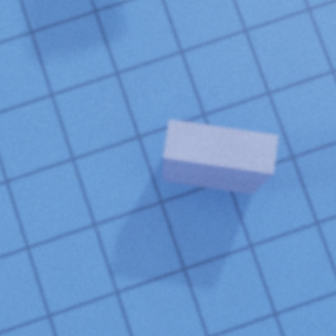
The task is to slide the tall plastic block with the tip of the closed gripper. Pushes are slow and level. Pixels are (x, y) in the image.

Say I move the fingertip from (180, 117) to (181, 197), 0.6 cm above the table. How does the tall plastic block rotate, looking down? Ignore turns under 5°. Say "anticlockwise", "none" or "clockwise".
anticlockwise
